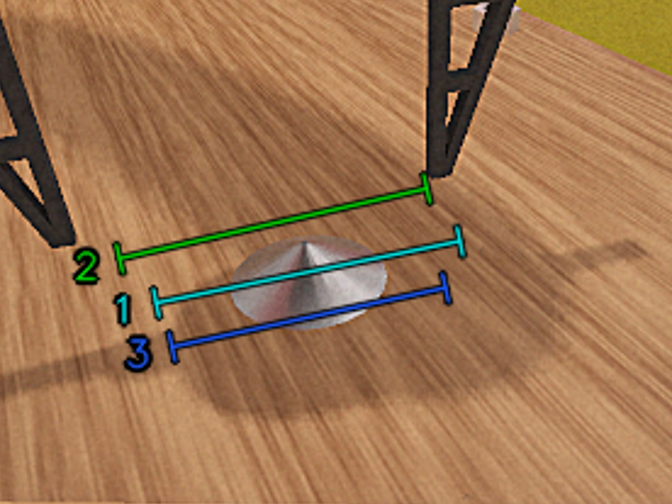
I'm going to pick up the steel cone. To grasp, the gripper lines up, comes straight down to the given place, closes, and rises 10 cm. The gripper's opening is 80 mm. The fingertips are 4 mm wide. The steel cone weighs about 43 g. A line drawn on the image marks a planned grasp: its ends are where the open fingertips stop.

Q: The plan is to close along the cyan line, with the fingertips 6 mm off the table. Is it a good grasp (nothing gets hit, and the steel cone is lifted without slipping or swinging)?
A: No
